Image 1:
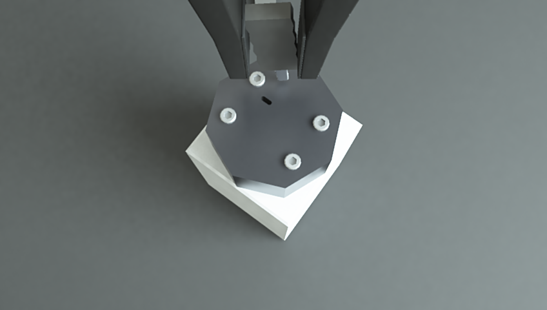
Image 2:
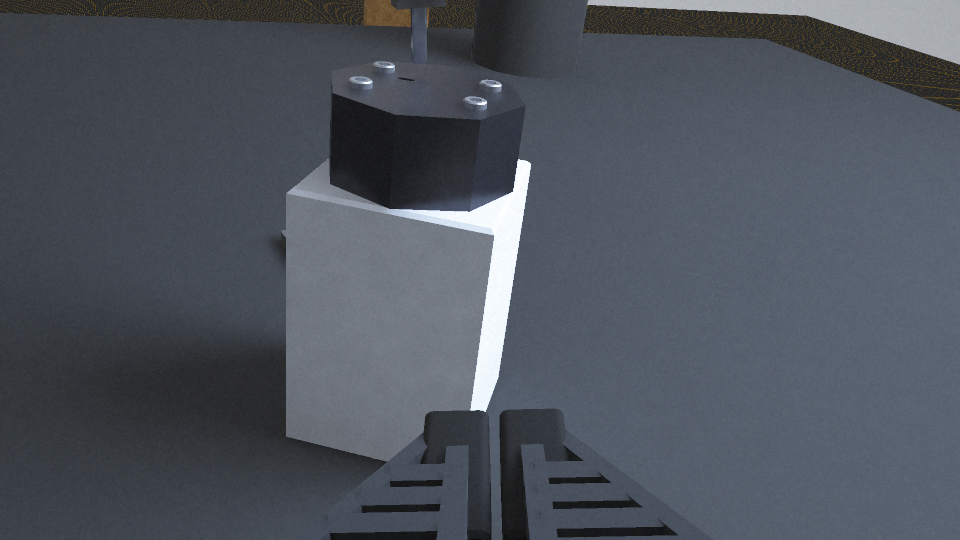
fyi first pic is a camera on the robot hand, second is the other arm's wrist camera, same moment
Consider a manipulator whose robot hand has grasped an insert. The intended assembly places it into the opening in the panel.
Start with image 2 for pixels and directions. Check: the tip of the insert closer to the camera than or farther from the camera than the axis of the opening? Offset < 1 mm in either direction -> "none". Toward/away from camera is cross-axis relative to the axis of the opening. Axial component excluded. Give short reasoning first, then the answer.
Image 2: bottom at (419, 63), opening at (405, 79)
Image 1: bottom at (283, 79), opening at (266, 100)
Let g be the gap along the axis, d the offset away from image 2's camera, and s the offset to the right in image 2
s ≈ 2.8 mm
In image 2 it looks 4.0 mm out along the axis: 0.97 g + 0.26 d = 4.0
In image 1 it looks 6.8 mm out along the axis: 0.34 g + 0.87 d - 0.37 s = 6.8
Solving: g = 1.9 mm, d = 8.3 mm
=> Farther

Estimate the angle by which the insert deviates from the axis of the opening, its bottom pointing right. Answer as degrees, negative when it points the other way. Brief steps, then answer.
Bottom at (419, 63)
10 mm back along its center line: (418, 20)
If it were straight, that would be at (422, 20)
The difference has a component of 3.8 px left
At about 4.32 px/mm, that's 3.8 / 4.32 = 0.9 mm
Its top leans asin(0.9 / 10) = 5° that way, so its bottom points right
=> 5

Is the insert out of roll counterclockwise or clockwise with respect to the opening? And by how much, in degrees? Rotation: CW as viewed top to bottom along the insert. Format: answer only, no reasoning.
Counterclockwise, 36 degrees
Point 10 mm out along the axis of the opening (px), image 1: (265, 89)
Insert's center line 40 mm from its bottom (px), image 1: (270, 21)
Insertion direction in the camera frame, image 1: [0.00, 0.24, 0.97]
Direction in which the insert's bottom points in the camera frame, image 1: [0.10, 0.22, 0.97]
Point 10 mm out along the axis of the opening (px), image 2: (409, 35)
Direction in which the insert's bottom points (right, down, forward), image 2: [-0.03, 0.85, 0.53]
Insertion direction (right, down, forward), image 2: [-0.11, 0.87, 0.48]
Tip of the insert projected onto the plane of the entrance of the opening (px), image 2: (418, 71)
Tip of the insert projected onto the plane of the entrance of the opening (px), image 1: (283, 81)
